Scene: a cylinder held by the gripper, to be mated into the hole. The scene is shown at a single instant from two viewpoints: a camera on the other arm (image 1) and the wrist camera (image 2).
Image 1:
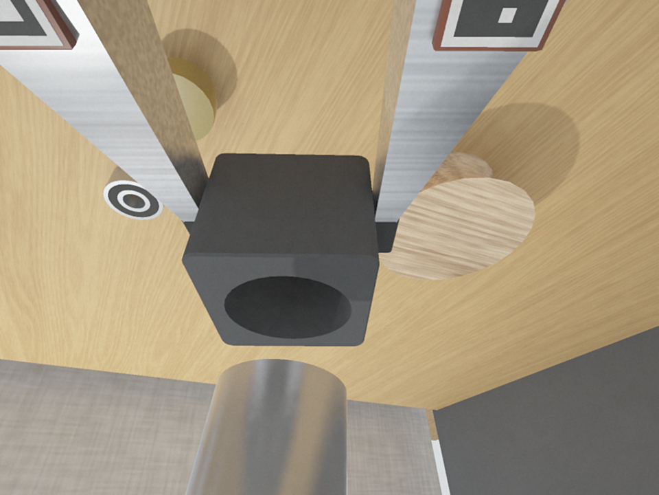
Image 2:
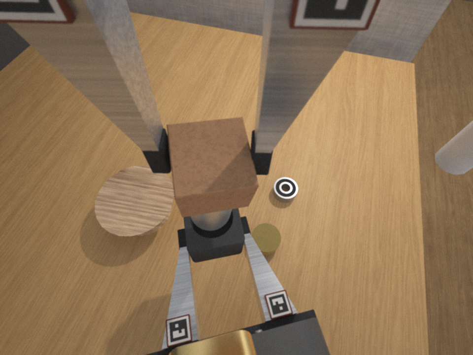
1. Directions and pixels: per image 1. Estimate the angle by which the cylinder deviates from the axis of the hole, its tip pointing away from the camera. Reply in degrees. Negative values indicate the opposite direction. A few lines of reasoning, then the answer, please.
Tip at (282, 392)
10 mm back along its center line: (276, 438)
If it were straight, that would be at (278, 440)
The difference has a component of 1.3 px towards the camera
At about 1.0 px/mm, that's 1.3 / 1.0 = 1.3 mm
Its rear end leans asin(1.3 / 10) = 7° that way, so its tip points away from the camera
Answer: 7
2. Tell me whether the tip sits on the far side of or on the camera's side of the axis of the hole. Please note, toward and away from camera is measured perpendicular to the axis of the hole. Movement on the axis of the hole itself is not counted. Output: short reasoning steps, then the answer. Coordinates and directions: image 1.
Image 1: tip at (282, 392), hole at (288, 311)
Image 2: tip at (210, 210), hole at (211, 217)
Let g be the gap along the axis, d the offset away from image 1's camera, and s the offset to the right in image 1
s ≈ 0.1 mm
In image 1 it looks 18.5 mm out along the axis: 0.88 g + 0.48 d = 18.5
In image 2 it looks 5.1 mm out along the axis: 0.36 g + 0.93 d + 0.08 s = 5.1
Solving: g = 22.9 mm, d = -3.4 mm
Answer: Camera's side
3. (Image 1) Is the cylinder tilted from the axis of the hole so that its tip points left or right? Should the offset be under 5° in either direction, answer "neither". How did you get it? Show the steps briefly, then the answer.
Tip at (282, 392)
10 mm back along its center line: (276, 438)
If it were straight, that would be at (278, 440)
The difference has a component of 2.3 px left
At about 4.71 px/mm, that's 2.3 / 4.71 = 0.5 mm
Its rear end leans asin(0.5 / 10) = 3° that way, so its tip points right
Answer: neither
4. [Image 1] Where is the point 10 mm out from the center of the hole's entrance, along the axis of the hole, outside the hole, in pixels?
(285, 345)
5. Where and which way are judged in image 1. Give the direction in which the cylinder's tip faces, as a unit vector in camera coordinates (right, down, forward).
[0.03, -0.68, 0.74]
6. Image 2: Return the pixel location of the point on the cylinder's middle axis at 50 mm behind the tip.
(210, 187)
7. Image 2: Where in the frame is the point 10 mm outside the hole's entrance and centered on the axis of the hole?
(211, 212)
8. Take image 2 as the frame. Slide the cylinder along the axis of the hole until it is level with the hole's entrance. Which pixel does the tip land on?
(211, 220)
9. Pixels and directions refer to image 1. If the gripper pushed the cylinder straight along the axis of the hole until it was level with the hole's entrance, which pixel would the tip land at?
(289, 305)
